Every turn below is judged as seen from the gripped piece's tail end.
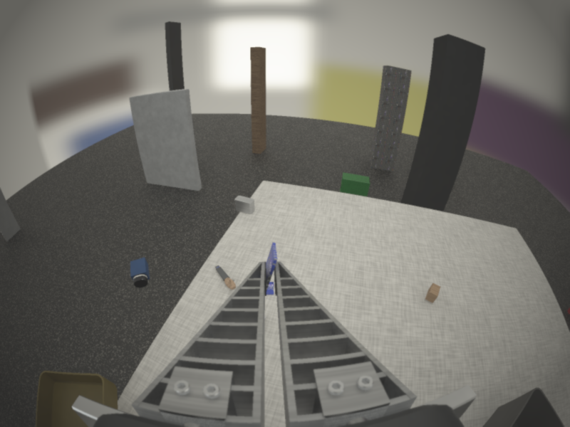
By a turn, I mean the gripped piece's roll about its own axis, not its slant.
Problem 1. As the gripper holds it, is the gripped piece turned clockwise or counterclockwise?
clockwise
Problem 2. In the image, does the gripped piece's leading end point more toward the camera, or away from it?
away
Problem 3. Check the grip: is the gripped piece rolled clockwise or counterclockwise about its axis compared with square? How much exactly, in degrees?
clockwise, 18°
